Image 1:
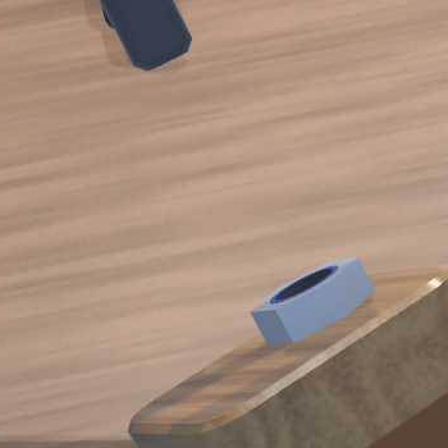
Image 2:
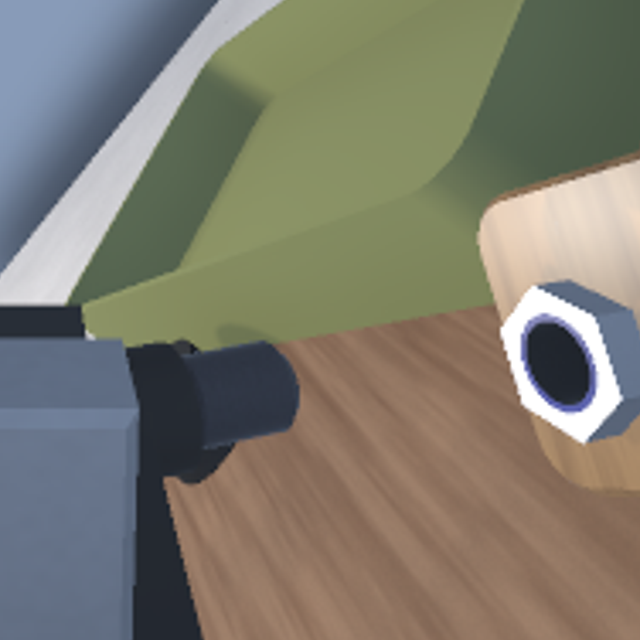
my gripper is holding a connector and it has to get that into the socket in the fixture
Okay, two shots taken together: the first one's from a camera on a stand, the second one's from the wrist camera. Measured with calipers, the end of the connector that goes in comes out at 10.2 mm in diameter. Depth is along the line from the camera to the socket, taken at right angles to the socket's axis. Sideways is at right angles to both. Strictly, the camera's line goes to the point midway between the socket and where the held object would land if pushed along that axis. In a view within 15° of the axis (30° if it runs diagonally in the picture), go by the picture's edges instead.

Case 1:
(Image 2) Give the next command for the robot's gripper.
Tilt the connector's tail end 2° toward the viewer, pivoting on its leading end. Shift the connector 4 mm toward the bottom of the picture and 4 mm away from the viewer. Then guide it straight in.

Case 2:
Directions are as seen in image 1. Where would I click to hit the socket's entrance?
(304, 284)

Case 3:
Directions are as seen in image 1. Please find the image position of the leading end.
(167, 61)

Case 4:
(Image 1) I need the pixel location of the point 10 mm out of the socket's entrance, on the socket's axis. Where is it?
(275, 231)

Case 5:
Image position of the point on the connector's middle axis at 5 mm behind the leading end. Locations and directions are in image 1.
(153, 32)

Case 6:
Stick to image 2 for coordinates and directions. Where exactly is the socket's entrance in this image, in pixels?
(557, 362)

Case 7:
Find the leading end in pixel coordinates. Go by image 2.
(283, 383)

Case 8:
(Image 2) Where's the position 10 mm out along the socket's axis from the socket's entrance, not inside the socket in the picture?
(495, 375)

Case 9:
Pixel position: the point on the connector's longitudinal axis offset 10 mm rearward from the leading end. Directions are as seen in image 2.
(206, 399)

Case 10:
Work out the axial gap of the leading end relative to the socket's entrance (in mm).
42 mm

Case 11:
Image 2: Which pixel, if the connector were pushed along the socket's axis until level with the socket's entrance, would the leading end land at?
(570, 329)

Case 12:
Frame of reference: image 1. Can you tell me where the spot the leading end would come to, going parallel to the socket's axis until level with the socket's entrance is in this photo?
(294, 296)
